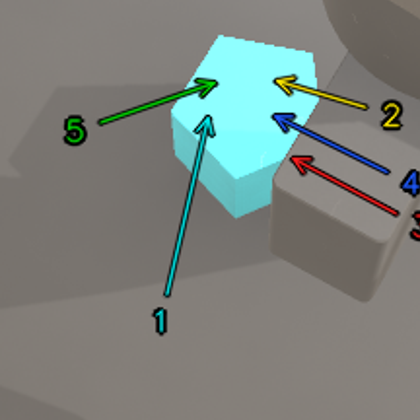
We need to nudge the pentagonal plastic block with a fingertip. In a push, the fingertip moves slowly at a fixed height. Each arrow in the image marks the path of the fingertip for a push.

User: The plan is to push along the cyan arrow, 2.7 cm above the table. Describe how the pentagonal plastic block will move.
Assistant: It slides, and turns clockwise by about 20° (seen from above).

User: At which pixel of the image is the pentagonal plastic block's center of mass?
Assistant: (251, 126)

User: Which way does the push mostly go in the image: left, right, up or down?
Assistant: up
